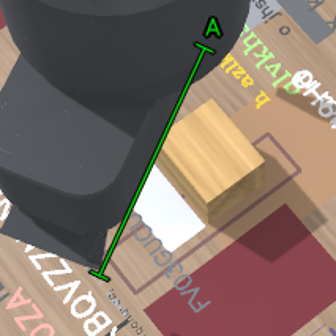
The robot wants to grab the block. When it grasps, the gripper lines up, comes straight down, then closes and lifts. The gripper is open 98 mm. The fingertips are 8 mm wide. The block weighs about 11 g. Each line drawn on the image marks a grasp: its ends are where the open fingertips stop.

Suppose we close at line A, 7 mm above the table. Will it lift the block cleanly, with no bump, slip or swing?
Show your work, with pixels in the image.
Open fingertips: (99, 275) and (204, 48)
Way in: clear.
The fingers overlap it by 15 mm from their tips.
They only catch its edge, so the first finger pushes it aside.
Answer: No
